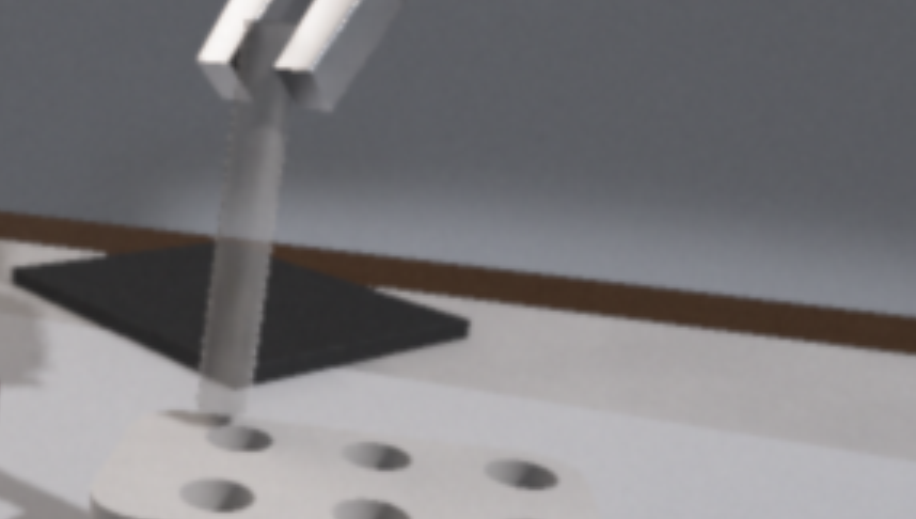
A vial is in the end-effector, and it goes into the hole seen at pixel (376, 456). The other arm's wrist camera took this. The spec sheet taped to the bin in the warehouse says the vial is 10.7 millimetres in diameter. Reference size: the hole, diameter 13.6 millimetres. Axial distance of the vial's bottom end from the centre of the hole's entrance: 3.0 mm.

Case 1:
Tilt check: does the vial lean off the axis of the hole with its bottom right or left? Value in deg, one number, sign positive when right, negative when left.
-3
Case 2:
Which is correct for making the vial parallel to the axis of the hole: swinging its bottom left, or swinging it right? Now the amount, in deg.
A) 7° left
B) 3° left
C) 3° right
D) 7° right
C
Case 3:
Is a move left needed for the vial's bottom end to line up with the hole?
No
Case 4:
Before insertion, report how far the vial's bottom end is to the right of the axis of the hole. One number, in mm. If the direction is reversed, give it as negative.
-31.3
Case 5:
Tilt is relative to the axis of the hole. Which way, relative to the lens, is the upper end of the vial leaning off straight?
Away from the lens
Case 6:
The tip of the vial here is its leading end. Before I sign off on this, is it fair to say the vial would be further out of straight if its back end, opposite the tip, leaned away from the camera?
Yes
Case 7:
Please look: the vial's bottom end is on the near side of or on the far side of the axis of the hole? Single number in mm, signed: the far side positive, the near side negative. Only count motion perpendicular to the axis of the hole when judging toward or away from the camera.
9.3
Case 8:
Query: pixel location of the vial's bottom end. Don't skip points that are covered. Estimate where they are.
(221, 408)
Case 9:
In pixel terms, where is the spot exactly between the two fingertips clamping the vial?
(262, 84)
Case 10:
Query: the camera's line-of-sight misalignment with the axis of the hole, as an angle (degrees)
67
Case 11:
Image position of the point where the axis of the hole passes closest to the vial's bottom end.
(378, 441)
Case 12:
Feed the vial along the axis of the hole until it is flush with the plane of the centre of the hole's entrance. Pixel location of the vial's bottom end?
(220, 422)
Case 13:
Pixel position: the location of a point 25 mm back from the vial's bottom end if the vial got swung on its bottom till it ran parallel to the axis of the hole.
(229, 290)
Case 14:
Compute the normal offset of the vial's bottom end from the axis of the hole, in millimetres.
32.7
